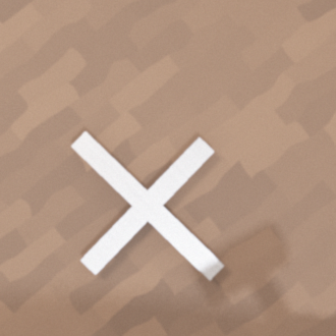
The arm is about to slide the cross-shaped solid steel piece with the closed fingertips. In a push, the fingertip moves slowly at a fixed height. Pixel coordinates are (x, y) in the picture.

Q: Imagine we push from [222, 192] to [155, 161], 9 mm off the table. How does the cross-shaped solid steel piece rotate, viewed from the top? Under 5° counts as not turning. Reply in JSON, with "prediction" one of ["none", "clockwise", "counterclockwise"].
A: {"prediction": "counterclockwise"}
